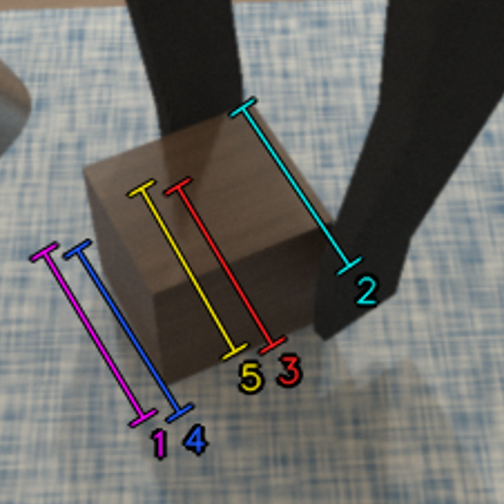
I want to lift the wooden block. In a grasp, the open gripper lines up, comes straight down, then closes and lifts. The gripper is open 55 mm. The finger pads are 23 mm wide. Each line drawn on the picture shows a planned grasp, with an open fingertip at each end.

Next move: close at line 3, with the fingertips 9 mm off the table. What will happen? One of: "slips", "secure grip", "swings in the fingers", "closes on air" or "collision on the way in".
secure grip
